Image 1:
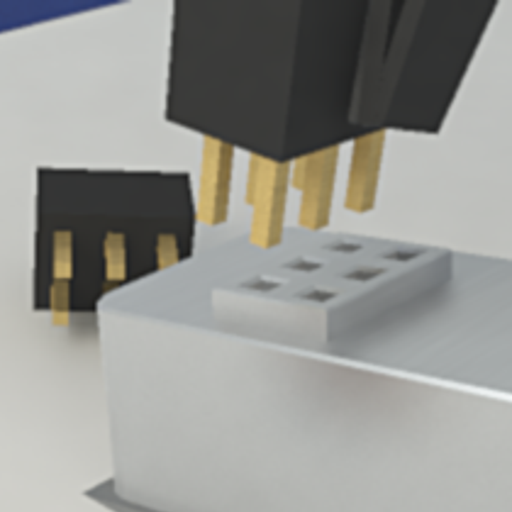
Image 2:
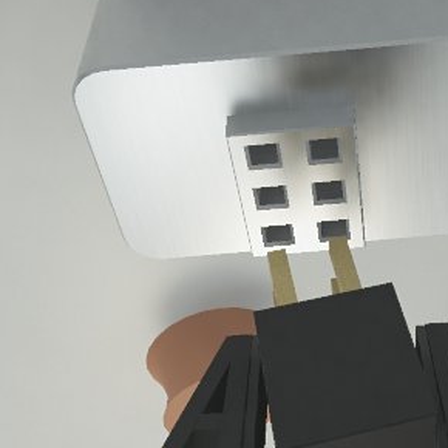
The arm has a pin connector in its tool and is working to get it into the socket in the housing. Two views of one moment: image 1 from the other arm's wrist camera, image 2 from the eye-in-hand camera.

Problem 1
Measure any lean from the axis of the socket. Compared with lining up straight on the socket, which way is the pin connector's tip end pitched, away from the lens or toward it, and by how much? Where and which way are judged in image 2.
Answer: Away from the lens, 2.0°
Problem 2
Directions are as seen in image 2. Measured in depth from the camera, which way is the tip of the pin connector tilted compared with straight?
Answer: Away from the camera
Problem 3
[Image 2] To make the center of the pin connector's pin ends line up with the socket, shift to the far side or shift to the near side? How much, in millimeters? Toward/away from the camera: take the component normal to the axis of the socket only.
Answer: near side, 13.3 mm
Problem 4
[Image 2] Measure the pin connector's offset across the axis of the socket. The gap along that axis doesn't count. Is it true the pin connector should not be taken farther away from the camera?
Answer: Yes
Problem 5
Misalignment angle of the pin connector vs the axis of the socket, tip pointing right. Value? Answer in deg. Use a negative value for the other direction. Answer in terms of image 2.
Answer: -10.3
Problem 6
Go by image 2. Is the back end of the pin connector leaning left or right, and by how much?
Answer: Right, 10.3°
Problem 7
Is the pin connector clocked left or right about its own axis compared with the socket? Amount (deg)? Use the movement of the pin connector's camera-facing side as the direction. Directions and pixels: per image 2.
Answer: right, 2.5°
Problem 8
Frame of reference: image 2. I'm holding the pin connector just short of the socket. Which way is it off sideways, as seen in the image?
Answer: Right.
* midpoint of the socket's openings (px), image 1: [333, 268]
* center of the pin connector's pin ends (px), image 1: [285, 214]
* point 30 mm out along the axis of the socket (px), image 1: [329, 95]
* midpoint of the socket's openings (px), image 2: [300, 195]
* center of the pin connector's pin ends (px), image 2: [310, 288]
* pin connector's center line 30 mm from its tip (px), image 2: [344, 422]
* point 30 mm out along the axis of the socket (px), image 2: [302, 320]
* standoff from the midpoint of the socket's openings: 13.4 mm
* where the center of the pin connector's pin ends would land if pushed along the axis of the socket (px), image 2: [309, 237]
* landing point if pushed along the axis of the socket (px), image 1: [288, 290]
